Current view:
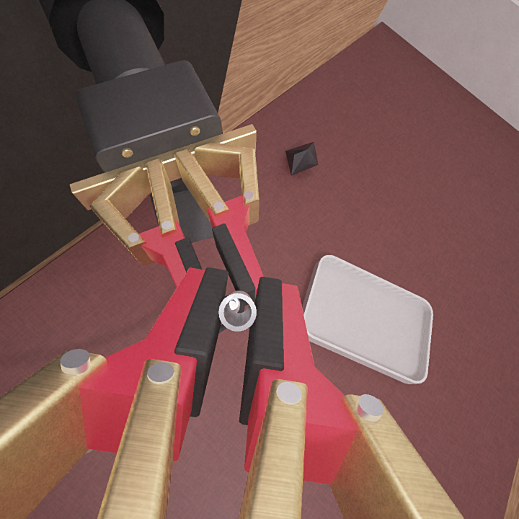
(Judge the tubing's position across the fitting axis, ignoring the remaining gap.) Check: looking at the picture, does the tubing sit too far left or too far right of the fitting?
Too far right

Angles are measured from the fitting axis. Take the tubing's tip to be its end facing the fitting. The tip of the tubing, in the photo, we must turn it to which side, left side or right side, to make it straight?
left

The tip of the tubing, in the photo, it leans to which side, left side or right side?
right

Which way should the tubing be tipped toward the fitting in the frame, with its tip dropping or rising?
dropping

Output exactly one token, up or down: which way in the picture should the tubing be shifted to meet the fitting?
up

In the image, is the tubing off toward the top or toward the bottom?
Bottom

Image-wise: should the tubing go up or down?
Up
